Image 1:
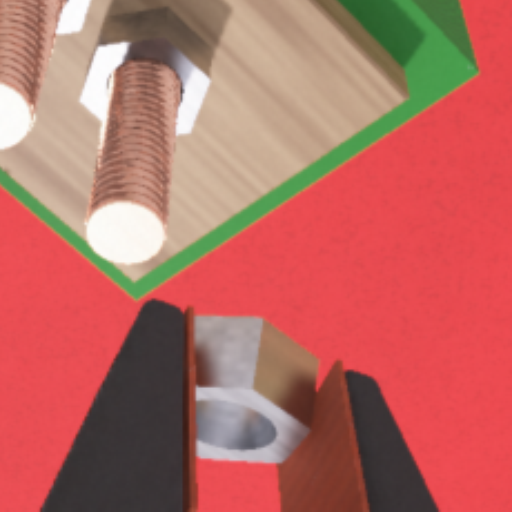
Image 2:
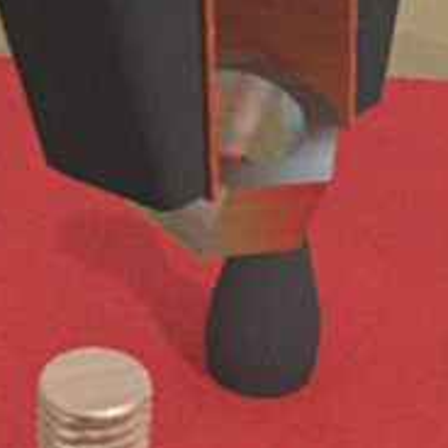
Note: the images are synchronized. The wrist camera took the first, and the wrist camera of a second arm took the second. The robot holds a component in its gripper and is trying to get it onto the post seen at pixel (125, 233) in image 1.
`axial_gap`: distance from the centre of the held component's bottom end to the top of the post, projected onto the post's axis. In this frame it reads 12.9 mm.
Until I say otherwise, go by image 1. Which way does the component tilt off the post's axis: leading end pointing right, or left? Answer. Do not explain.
right
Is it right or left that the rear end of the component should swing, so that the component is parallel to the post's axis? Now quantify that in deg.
7 degrees right
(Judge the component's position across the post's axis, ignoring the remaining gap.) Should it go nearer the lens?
Yes
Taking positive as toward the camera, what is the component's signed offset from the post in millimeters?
-4.8 mm
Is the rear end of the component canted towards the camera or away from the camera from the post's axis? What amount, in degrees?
16 degrees away
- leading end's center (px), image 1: (237, 353)
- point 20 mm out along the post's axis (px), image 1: (108, 359)
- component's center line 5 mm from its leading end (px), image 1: (230, 395)
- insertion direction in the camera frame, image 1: [0.05, -0.48, 0.87]
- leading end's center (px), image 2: (214, 188)
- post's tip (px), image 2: (94, 379)
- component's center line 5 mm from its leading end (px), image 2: (230, 146)
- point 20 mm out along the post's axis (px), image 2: (99, 177)
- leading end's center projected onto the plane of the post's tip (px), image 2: (205, 310)
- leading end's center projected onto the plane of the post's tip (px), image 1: (239, 273)
